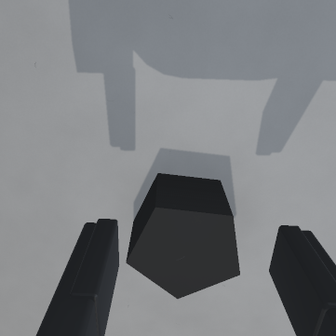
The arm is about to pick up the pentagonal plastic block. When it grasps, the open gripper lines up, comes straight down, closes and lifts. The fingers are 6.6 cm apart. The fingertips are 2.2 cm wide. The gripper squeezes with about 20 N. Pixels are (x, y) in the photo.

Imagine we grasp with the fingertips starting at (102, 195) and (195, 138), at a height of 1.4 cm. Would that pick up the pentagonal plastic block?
No
